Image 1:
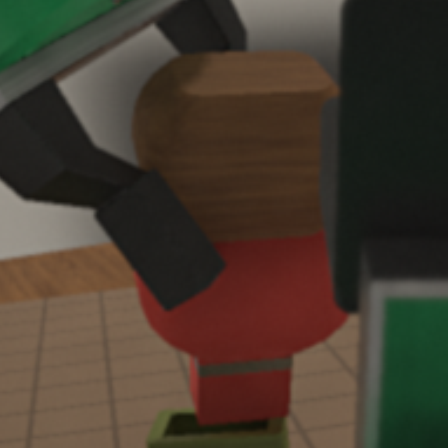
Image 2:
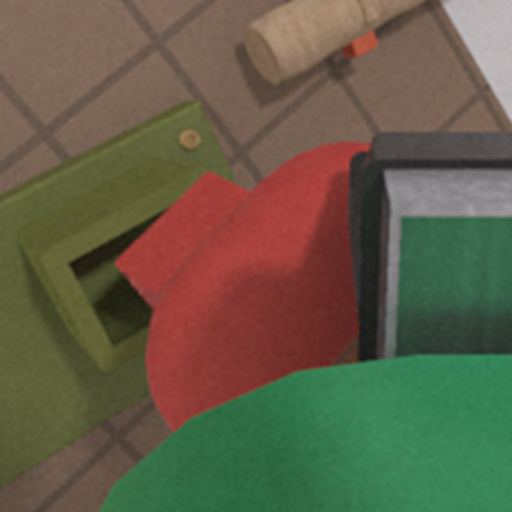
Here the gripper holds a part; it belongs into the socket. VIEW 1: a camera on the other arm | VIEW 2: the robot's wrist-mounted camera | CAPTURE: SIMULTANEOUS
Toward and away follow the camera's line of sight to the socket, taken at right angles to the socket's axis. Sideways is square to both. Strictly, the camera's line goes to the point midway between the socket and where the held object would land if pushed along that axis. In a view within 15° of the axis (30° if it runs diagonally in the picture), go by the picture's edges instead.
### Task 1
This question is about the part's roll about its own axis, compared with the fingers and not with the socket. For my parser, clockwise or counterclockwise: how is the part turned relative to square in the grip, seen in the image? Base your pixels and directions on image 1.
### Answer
counterclockwise
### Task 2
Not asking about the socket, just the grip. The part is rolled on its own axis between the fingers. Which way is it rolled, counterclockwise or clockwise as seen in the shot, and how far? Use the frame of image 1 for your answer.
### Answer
Counterclockwise, 31°
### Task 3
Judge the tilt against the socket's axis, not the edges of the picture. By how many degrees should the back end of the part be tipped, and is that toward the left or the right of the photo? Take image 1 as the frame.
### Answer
6°, toward the left.
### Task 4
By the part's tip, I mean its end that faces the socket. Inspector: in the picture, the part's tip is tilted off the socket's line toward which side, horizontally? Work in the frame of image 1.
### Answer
Left
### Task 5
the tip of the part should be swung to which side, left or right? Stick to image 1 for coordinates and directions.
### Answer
right
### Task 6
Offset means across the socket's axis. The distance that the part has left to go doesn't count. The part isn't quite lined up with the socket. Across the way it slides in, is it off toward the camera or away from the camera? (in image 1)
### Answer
away
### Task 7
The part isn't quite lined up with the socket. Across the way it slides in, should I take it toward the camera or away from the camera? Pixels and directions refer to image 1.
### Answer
toward
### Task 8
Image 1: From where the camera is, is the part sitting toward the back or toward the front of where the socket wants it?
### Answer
back
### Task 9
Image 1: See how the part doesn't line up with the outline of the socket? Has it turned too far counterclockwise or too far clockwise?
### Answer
counterclockwise
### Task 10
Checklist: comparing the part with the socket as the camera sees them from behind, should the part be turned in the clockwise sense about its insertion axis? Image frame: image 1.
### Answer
Yes
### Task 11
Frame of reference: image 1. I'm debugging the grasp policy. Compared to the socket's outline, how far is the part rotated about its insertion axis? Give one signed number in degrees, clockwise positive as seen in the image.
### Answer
-15°
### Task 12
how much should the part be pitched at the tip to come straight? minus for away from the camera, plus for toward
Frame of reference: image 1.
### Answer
+18°
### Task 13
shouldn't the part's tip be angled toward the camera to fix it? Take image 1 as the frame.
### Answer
yes
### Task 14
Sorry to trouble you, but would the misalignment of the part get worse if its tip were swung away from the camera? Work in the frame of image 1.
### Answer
Yes
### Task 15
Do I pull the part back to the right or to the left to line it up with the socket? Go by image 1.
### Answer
left
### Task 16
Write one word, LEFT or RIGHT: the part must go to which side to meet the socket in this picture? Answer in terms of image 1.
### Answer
LEFT
